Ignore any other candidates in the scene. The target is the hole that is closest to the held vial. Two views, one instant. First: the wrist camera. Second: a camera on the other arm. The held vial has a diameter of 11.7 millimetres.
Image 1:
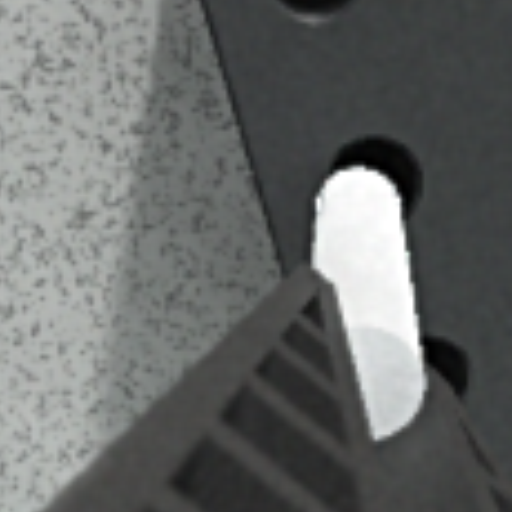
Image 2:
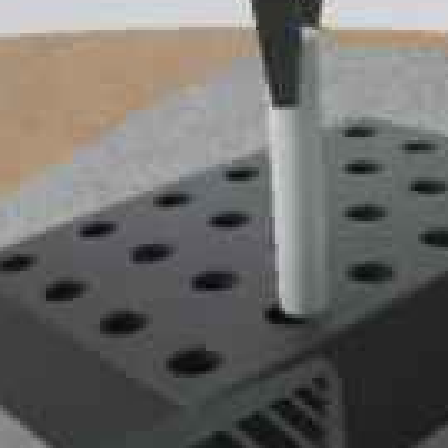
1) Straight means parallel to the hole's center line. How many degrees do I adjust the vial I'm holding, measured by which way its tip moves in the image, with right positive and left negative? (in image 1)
-3.7°
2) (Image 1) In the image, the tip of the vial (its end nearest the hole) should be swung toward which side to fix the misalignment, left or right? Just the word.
left
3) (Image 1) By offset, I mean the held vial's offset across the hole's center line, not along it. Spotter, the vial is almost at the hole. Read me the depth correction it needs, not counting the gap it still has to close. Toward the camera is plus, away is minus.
+1.9 mm
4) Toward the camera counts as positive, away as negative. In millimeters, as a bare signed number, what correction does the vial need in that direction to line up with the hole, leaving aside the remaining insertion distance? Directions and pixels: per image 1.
1.9
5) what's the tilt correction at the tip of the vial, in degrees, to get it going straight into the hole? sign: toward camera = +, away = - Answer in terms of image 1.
+2.3°
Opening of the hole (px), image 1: (373, 184)
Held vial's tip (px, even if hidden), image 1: (357, 208)
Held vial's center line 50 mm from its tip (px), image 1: (361, 321)
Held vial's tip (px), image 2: (303, 305)
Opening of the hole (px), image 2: (290, 312)
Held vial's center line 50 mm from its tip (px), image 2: (295, 115)
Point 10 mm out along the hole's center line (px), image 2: (287, 276)
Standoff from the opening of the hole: 2.1 mm
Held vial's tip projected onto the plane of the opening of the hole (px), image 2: (304, 313)
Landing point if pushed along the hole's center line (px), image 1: (356, 204)
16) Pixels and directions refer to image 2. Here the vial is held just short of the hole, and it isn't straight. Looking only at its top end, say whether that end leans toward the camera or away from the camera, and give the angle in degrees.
Toward the camera, 4.2°
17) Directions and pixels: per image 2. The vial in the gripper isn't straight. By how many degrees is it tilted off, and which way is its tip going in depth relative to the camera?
4.2°, tip away from the camera
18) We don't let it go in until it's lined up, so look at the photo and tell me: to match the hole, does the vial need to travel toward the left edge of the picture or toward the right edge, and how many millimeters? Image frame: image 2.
Toward the left edge, 3.5 mm
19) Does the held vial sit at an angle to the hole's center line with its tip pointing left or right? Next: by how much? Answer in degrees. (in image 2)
Left, 0.9°
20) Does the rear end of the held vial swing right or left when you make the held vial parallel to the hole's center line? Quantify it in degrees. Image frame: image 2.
Left, 0.9°
